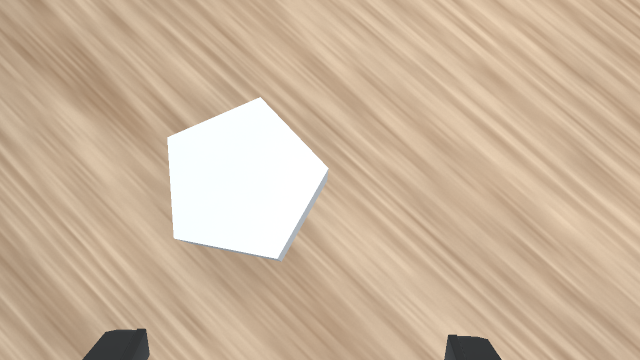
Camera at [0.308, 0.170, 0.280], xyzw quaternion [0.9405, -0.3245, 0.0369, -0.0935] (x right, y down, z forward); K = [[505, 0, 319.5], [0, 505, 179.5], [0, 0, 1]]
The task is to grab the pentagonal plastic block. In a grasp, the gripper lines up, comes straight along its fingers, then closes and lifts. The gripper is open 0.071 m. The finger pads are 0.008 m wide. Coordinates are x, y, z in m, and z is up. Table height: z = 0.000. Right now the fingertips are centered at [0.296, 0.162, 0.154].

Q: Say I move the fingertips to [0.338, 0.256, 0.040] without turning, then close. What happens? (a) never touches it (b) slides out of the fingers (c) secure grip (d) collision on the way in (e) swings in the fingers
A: a
